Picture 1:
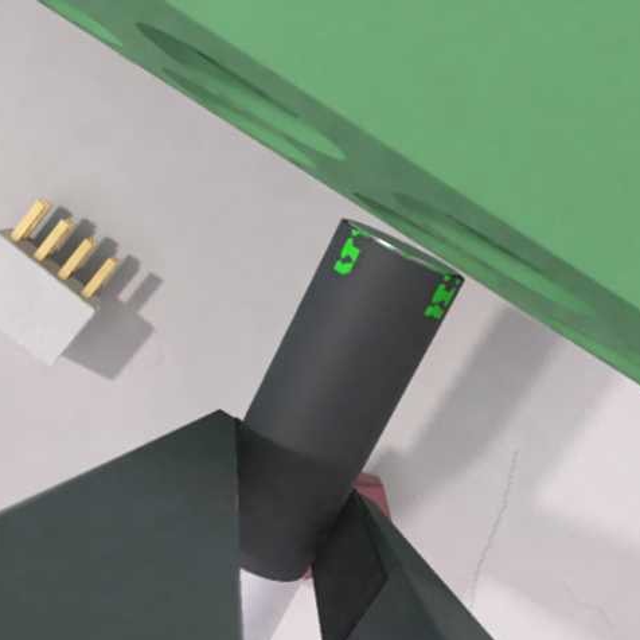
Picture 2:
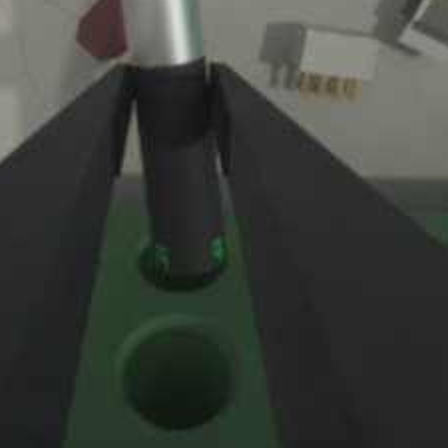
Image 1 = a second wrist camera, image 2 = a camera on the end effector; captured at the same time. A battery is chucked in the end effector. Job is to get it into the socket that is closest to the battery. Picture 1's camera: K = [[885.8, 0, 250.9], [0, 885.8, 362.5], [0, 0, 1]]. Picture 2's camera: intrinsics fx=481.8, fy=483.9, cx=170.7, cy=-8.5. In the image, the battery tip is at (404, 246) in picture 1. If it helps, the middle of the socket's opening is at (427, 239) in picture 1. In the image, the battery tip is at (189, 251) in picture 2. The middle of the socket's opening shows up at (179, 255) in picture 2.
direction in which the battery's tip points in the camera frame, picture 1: [0.42, -0.87, -0.26]
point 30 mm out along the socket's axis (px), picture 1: (308, 423)
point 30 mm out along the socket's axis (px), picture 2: (180, 142)
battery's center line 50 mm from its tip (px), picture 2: (166, 49)
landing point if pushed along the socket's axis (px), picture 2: (189, 261)

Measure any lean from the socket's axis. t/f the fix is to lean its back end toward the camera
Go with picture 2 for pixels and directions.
true

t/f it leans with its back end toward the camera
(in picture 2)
false
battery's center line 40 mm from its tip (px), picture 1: (275, 496)
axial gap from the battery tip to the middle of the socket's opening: 2.6 mm
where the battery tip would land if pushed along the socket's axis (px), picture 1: (414, 229)

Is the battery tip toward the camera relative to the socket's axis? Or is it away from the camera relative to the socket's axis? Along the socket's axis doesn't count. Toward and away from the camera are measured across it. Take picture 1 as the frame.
toward

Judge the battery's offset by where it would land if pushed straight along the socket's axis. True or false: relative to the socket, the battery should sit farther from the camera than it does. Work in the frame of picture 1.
True
